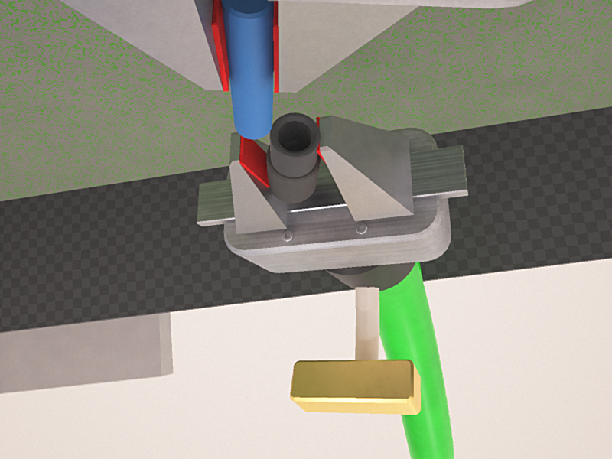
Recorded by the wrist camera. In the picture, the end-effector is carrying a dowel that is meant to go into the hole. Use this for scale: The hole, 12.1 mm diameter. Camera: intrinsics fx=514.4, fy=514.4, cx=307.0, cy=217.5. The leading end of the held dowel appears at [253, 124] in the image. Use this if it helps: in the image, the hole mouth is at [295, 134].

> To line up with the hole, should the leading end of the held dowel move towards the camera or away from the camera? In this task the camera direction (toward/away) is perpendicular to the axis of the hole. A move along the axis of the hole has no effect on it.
Away

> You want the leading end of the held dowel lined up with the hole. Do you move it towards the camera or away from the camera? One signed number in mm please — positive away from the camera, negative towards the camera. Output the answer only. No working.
5.7

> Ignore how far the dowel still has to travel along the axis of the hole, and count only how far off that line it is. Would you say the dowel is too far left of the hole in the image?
Yes

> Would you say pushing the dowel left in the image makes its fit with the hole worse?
Yes

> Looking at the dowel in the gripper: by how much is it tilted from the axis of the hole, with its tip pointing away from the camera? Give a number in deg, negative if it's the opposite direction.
-3

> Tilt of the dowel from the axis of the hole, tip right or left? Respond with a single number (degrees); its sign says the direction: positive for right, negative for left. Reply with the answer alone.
-1

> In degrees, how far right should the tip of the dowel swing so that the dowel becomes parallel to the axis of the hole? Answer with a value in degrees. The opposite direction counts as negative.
1
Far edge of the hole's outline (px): [294, 119]
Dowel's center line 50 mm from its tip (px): [248, 2]
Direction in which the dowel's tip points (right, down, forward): [-0.08, 0.36, 0.93]
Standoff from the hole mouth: 17.7 mm
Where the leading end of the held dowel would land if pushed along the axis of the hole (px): [255, 149]
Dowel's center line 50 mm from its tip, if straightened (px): [242, 11]
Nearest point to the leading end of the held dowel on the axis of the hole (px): [296, 108]
